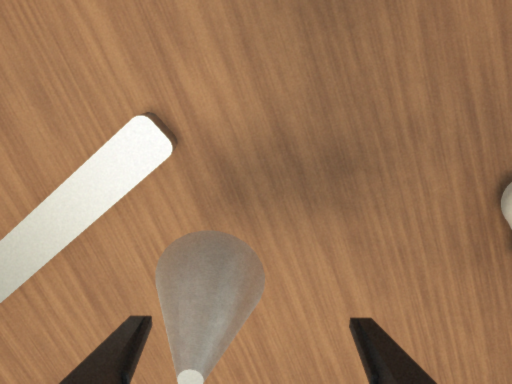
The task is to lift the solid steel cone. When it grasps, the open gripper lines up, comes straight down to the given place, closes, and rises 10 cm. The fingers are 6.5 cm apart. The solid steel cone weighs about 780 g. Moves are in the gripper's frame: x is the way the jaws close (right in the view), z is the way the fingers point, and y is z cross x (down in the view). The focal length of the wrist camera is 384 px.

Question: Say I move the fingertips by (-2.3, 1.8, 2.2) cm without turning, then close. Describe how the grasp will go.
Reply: The fingers miss it, and close on air.

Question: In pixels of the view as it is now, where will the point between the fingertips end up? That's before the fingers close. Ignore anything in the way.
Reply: (193, 322)

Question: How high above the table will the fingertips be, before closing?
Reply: 7.1 cm

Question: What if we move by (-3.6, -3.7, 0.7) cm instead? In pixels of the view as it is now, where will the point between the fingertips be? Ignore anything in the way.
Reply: (138, 208)

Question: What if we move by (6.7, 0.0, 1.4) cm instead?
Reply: (434, 297)

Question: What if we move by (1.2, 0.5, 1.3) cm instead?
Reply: (284, 309)

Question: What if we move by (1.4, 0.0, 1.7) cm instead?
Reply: (289, 292)

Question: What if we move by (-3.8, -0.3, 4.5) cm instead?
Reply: (164, 248)

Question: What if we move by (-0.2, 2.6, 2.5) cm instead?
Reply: (245, 334)

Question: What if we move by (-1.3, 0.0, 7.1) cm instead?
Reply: (226, 230)
